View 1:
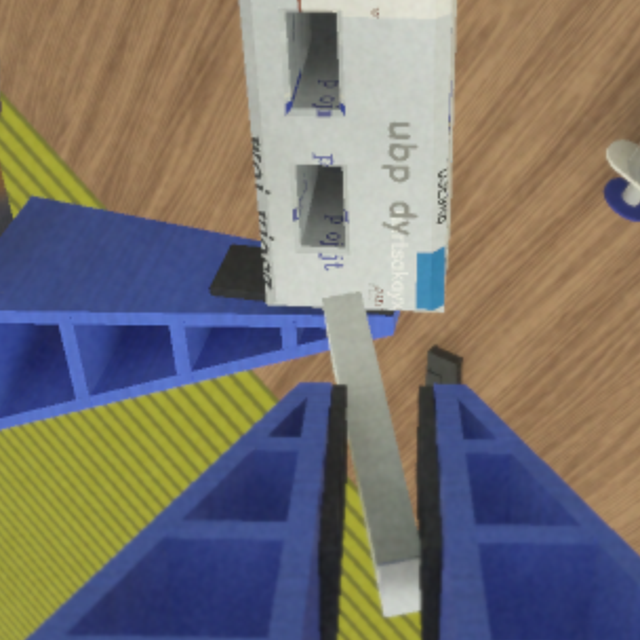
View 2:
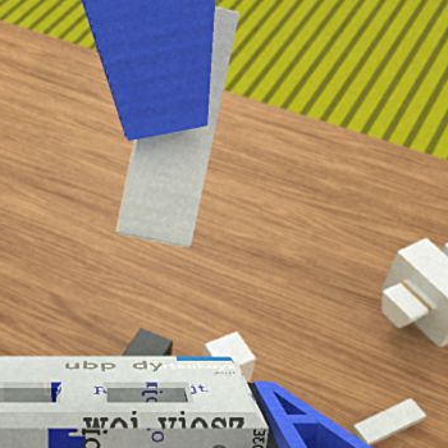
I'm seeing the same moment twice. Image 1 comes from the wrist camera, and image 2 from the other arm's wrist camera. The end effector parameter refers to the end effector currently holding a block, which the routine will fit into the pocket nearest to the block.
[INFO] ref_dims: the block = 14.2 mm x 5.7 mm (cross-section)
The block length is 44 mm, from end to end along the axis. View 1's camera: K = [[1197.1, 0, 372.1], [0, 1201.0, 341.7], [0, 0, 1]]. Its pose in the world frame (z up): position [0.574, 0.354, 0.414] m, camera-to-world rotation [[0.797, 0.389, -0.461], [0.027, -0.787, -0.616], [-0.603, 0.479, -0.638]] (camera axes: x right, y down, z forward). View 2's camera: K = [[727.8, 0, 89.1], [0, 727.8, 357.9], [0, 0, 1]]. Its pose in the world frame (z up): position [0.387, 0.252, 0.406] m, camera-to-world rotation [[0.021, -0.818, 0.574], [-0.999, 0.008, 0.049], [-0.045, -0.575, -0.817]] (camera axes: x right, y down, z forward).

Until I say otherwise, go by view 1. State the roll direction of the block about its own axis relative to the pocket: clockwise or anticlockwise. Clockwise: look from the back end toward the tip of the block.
Anticlockwise

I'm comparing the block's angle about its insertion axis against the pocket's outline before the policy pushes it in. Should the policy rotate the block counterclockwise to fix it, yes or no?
No.
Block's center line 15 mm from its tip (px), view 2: (167, 163)
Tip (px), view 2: (152, 240)
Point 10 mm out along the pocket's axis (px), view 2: (148, 346)
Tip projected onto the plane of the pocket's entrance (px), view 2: (147, 377)
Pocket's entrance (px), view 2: (147, 392)

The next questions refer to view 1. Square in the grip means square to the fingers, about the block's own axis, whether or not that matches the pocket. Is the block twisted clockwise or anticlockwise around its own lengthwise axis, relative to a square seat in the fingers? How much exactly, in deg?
4.4° anticlockwise

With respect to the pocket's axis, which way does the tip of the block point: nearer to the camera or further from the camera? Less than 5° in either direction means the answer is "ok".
Nearer

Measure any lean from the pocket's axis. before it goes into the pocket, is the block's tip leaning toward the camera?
yes

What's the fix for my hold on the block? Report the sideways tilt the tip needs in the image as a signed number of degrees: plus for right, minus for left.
17.1°
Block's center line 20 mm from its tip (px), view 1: (369, 433)
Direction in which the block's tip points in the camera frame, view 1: [-0.18, -0.76, 0.63]
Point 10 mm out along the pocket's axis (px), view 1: (312, 244)

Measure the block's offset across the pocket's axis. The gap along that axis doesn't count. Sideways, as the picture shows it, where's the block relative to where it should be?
Too far right
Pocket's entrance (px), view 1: (320, 209)
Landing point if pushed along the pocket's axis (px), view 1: (364, 214)
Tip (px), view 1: (345, 324)
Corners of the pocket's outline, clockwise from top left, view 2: (106, 384), (184, 384), (189, 400), (107, 400)

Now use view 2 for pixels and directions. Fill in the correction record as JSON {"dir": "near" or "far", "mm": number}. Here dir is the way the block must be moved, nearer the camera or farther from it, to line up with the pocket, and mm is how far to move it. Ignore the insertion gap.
{"dir": "near", "mm": 7.4}
